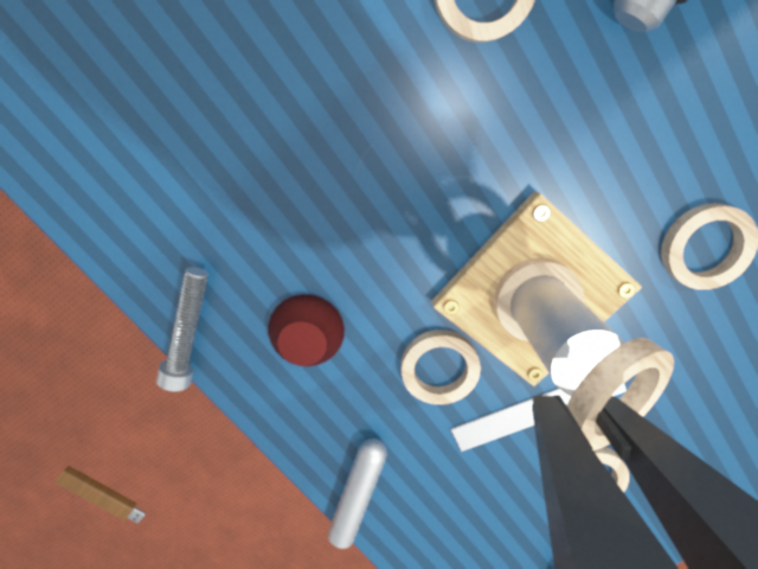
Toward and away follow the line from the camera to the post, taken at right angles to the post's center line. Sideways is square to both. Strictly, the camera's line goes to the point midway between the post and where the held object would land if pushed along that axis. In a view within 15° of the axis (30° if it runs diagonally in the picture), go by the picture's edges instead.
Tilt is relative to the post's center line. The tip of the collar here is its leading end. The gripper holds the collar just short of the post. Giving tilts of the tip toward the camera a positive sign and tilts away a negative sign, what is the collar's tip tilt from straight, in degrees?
+29°

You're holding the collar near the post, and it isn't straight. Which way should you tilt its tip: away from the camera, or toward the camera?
away

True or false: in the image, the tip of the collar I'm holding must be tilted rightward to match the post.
True

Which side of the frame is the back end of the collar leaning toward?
Right

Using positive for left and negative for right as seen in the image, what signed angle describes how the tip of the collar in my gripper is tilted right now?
13°
